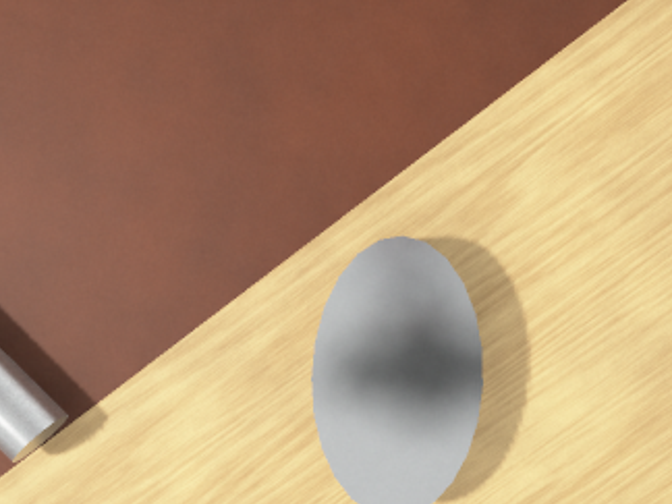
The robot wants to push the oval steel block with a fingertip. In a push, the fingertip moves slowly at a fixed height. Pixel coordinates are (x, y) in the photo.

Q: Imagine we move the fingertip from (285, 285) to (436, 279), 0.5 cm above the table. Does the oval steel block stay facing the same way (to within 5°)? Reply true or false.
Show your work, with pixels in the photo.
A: In the photo, it goes mostly right.
The center of mass is at (397, 377).
The push's line passes above the center of mass.
Pushing right, above the center of mass, turns it clockwise.
Answer: false
